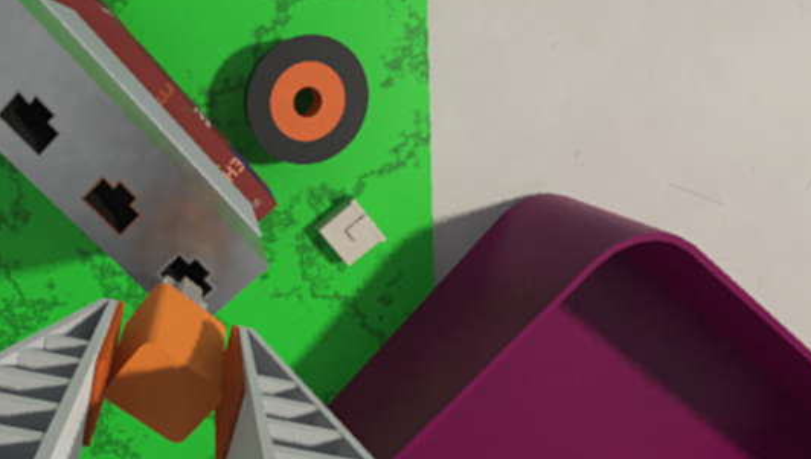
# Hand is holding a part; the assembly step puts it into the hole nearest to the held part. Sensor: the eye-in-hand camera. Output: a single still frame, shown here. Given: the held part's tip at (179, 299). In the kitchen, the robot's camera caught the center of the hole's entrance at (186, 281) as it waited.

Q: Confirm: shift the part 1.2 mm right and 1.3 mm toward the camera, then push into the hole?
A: Not yet. Swing the part's rear end 2.7° toward the camera, pivoting on its tip. Turn it 8.2° clockwise, as seen from its rear end. Then make that move, and push it straight in.
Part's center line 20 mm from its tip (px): (173, 338)
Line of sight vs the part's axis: 23.2°
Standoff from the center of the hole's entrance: 10.5 mm
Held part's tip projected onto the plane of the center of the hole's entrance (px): (181, 285)
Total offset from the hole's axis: 1.8 mm
